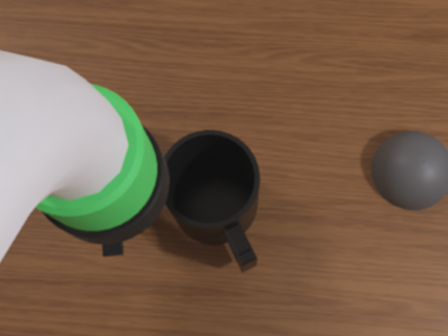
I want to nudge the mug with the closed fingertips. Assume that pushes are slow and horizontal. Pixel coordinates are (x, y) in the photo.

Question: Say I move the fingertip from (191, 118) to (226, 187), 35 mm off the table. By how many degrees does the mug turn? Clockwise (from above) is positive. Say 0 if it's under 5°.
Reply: 18
